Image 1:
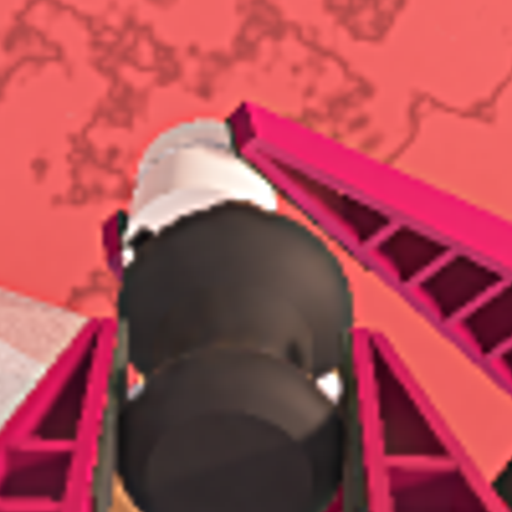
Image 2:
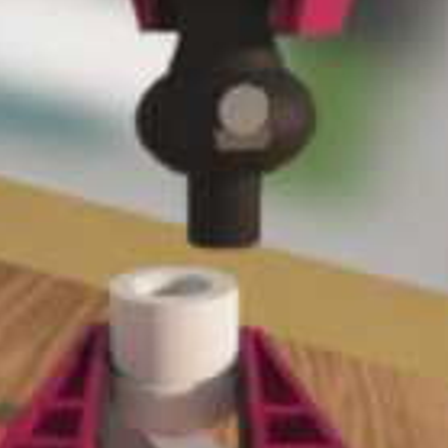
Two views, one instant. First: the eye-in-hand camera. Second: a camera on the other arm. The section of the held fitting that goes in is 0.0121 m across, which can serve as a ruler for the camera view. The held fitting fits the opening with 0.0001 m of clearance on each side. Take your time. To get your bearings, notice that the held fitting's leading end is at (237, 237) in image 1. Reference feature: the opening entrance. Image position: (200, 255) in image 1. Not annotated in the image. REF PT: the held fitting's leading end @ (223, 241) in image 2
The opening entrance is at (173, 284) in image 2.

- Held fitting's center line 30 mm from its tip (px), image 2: (225, 53)
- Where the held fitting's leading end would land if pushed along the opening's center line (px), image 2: (223, 281)
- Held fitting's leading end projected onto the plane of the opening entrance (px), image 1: (238, 213)
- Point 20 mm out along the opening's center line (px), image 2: (171, 165)
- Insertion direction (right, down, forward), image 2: [0.03, 0.95, 0.32]
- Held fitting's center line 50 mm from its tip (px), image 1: (228, 467)
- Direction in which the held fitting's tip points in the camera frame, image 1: [0.09, -0.50, 0.86]
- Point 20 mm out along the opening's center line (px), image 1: (193, 331)

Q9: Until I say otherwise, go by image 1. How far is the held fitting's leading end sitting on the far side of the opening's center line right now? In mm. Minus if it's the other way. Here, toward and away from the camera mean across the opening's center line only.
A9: -7

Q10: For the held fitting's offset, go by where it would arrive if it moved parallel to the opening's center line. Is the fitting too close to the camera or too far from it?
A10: Too close
